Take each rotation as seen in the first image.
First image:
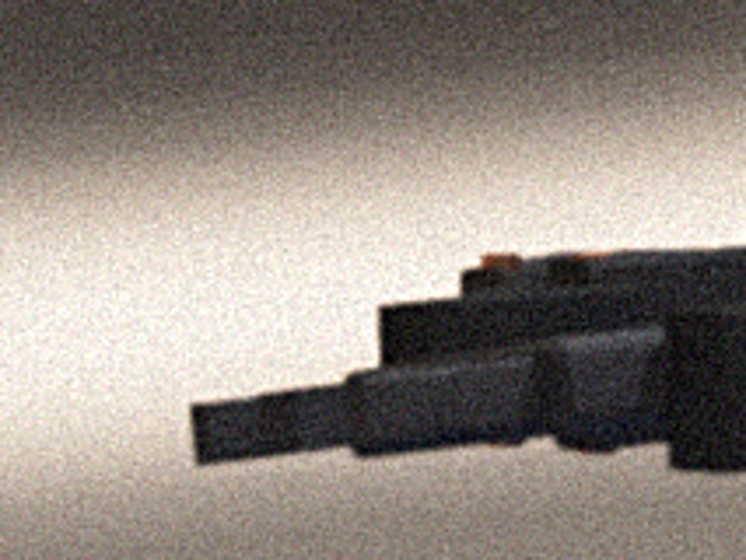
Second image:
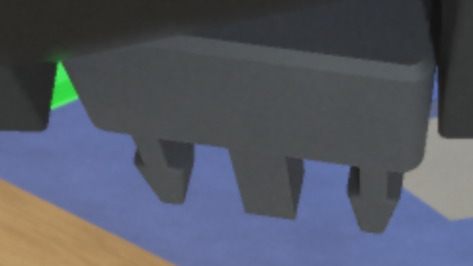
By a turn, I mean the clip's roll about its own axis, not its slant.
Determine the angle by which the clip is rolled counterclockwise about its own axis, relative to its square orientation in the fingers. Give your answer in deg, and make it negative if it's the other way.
+8
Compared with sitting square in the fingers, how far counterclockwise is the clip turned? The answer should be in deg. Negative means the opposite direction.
+8
